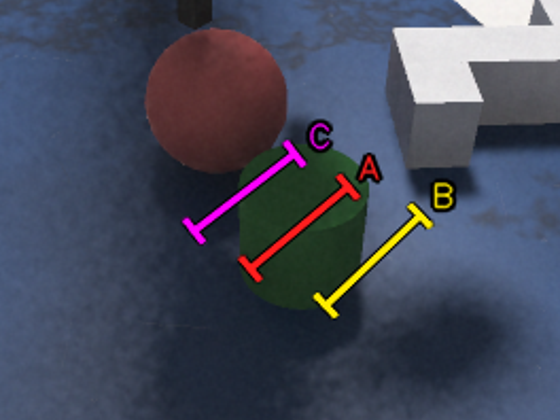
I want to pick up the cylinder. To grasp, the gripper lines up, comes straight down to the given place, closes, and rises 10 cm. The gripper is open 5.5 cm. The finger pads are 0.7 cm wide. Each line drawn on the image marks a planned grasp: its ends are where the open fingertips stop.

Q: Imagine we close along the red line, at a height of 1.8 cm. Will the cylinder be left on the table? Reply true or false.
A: false
